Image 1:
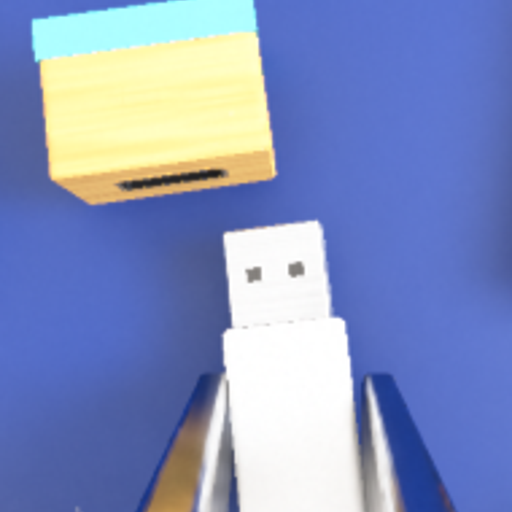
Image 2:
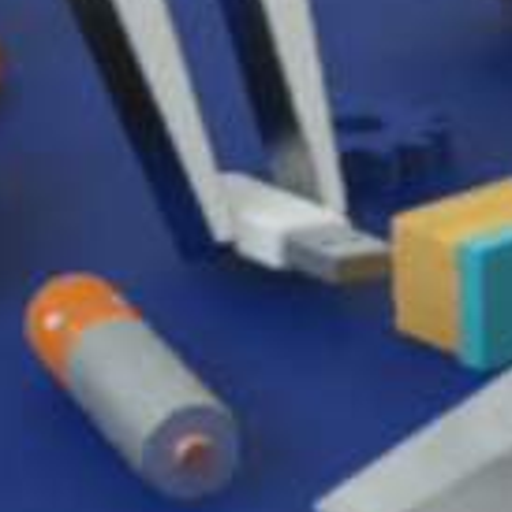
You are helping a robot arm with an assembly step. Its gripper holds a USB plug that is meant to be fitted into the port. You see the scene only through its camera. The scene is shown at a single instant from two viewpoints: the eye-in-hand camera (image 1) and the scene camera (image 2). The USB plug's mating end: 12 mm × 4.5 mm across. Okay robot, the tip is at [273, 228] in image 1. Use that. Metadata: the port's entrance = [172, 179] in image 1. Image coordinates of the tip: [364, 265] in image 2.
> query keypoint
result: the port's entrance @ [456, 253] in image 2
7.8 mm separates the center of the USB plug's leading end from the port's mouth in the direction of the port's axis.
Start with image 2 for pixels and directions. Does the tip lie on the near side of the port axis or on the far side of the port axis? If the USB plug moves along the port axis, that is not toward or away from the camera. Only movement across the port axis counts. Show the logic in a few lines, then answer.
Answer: Image 2: tip at [364, 265], port at [456, 253]
Image 1: tip at [273, 228], port at [172, 179]
Let g be the gap along the axis, d the offset away from image 2's camera, and s the offset downward in image 2
s ≈ 6.8 mm
In image 2 it looks 12.2 mm out along the axis: 0.72 g - 0.69 d + 0.01 s = 12.2
In image 1 it looks 7.5 mm out along the axis: 0.98 g + 0.13 d + 0.17 s = 7.5
Solving: g = 7.7 mm, d = -9.5 mm
So: Near side
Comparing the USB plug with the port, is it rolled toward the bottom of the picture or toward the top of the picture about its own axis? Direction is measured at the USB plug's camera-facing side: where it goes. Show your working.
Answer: Across its tip, its midline runs from [363, 279] to [365, 251]
Matched to the port, that would run from [365, 279] to [363, 251]
So it's rolled about 9° toward the top of the picture
So: Up
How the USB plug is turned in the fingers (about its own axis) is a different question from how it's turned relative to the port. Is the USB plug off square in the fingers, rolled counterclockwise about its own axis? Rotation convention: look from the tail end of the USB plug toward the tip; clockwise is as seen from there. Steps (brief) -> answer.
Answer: Across its tip, its midline runs from [363, 279] to [365, 251]
Square in the fingers, that would run from [365, 279] to [363, 251]
So it's rolled about 9° counterclockwise
So: Yes
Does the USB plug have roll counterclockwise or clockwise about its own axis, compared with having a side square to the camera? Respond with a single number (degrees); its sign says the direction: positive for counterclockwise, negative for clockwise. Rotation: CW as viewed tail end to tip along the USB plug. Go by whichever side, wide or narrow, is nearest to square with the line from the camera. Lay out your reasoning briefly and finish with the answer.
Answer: Across its tip, its midline runs from [363, 279] to [365, 251]
Square to the camera, that would run from [358, 279] to [370, 251]
So it's rolled about 24° clockwise
So: -24
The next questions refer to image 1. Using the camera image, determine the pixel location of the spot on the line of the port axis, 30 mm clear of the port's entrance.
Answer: [202, 423]
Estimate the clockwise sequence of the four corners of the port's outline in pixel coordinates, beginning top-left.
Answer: [118, 182], [220, 168], [224, 176], [127, 190]
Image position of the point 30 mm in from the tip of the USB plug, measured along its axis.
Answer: [300, 476]
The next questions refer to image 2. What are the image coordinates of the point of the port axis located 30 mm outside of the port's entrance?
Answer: [326, 203]
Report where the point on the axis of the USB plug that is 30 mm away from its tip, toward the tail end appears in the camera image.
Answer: [241, 213]
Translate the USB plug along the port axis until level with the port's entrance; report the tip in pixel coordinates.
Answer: [399, 279]
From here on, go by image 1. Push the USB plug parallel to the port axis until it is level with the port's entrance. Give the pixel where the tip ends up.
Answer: [264, 168]
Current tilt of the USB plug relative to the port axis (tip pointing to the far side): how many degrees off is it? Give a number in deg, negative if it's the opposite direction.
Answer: 0
